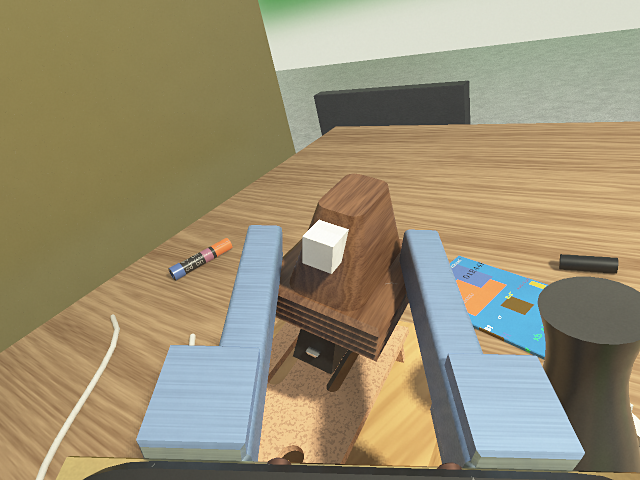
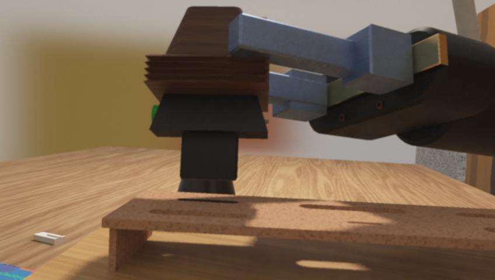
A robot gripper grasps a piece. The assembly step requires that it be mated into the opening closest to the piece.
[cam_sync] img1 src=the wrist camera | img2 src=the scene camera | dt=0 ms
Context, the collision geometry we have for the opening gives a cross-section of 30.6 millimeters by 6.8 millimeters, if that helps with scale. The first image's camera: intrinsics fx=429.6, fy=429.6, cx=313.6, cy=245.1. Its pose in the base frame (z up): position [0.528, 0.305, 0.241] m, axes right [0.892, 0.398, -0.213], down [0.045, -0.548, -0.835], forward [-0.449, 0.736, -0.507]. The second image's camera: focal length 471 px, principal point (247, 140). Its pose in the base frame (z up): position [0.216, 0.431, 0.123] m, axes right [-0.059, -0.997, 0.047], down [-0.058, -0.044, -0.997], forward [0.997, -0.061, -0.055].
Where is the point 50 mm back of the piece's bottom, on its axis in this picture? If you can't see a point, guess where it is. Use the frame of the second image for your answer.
(212, 83)

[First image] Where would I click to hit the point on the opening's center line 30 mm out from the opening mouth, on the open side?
(332, 322)

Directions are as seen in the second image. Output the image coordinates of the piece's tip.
(208, 179)

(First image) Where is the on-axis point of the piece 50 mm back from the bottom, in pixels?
(347, 274)

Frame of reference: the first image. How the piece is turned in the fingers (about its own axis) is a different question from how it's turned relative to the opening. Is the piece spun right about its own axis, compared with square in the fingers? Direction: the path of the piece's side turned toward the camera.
no

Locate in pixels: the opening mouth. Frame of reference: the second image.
(207, 200)

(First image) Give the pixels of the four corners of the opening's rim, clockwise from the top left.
(350, 345), (362, 347), (336, 393), (324, 389)

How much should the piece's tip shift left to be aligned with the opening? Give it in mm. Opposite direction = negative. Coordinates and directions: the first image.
0

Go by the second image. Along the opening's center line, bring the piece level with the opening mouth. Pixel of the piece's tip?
(207, 200)

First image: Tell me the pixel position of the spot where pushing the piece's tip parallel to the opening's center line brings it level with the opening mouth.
(344, 367)

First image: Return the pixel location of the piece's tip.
(340, 352)

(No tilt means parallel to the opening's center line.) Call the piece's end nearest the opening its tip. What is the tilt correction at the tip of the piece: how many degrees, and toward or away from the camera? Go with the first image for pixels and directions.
8° toward the camera

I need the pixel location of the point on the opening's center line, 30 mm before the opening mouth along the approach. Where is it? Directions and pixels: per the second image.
(210, 140)

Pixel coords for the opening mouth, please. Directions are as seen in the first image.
(344, 367)

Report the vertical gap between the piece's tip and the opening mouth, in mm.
10 mm

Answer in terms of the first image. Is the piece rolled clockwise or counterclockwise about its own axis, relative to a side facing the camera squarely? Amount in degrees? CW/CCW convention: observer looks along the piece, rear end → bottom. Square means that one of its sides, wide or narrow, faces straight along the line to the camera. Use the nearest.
clockwise, 22°
